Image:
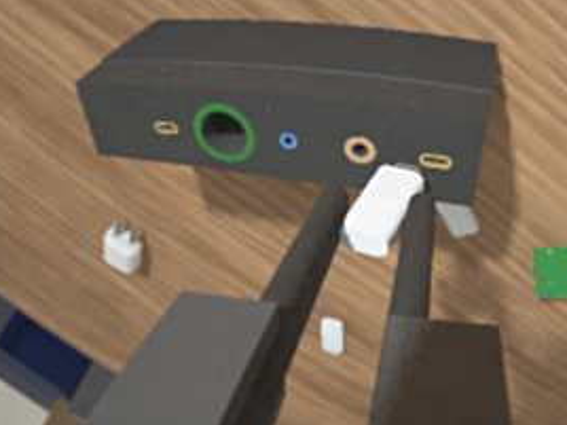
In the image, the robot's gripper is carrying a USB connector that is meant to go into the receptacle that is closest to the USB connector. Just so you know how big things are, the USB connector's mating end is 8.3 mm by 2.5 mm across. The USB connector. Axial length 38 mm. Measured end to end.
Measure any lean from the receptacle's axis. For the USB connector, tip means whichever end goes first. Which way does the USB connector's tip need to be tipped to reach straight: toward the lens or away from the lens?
Toward the lens, by 3°.
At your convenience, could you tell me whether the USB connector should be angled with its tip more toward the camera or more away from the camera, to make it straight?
Toward
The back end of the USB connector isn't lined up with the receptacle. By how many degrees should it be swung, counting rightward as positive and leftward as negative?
+8°
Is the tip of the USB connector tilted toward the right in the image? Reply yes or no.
yes
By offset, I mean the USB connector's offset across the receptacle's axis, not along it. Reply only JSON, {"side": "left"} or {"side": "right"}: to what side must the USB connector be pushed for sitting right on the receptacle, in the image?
{"side": "right"}
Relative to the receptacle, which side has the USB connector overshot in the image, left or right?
Left
